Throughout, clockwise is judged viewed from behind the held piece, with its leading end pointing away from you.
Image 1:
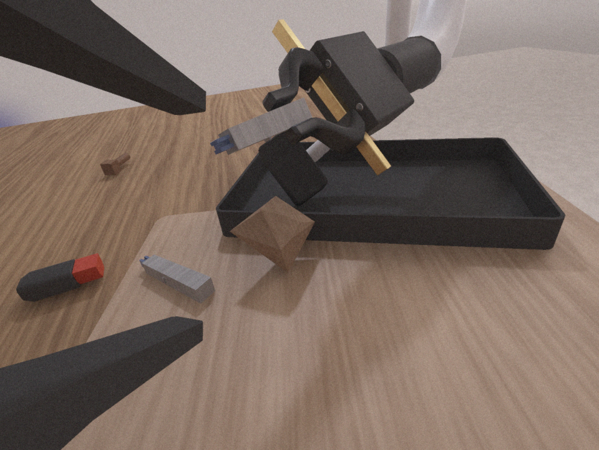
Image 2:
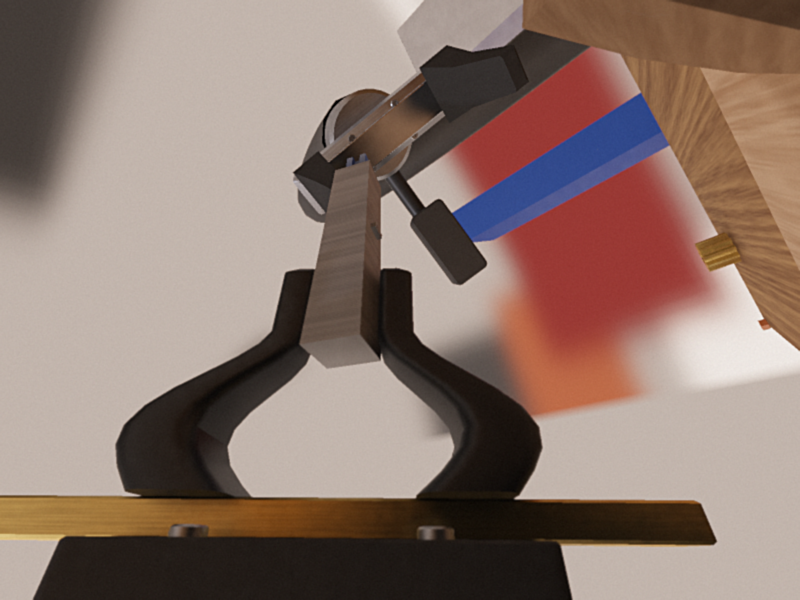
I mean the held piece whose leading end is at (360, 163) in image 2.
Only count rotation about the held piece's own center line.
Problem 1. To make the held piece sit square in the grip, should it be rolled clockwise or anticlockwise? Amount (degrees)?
17 degrees clockwise
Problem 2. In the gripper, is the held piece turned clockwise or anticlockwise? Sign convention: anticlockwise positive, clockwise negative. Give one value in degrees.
+17
